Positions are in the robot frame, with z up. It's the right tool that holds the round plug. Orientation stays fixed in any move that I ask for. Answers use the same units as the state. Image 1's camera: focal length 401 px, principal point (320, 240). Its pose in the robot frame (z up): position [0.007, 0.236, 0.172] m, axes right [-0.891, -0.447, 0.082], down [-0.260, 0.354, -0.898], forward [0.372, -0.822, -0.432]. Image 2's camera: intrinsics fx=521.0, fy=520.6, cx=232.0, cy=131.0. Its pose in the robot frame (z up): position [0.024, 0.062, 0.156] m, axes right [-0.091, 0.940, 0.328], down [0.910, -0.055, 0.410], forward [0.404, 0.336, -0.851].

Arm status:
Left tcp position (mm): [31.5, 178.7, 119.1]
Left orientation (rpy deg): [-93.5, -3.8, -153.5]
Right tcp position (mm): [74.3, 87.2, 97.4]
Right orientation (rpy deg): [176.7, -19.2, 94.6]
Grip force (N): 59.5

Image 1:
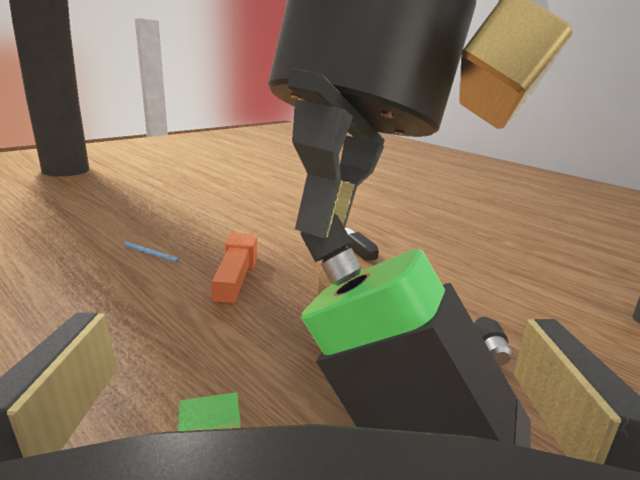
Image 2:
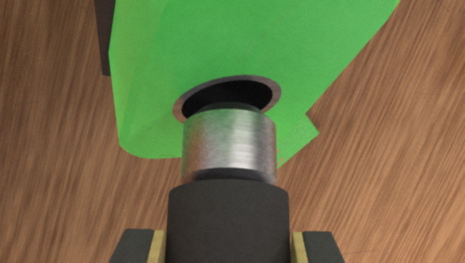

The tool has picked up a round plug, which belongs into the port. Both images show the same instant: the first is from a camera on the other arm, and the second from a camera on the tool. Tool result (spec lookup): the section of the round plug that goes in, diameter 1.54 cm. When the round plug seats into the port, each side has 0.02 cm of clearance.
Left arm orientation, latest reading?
[-93.5, -3.8, -153.5]

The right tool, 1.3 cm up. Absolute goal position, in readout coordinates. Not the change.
[74.3, 87.2, 110.4]
